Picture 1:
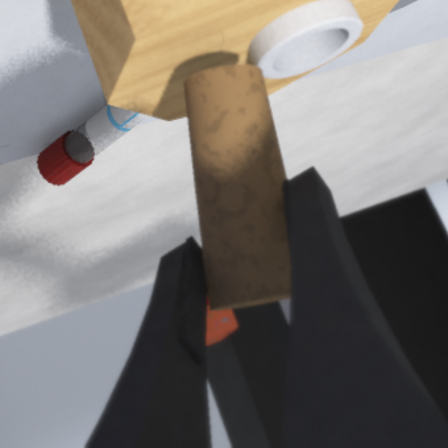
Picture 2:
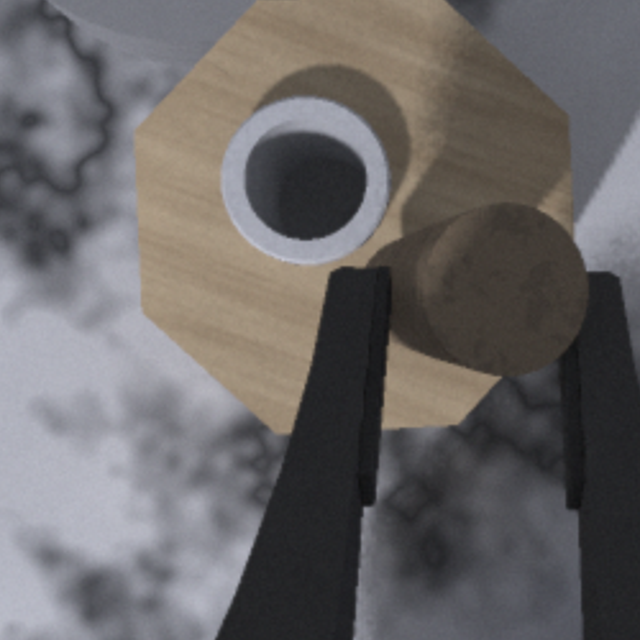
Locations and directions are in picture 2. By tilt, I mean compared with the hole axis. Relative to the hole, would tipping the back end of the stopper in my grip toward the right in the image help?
No

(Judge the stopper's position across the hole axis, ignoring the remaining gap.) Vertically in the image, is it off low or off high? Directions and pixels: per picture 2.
Low

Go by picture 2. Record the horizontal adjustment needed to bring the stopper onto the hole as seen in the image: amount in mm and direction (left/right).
12.3 mm left
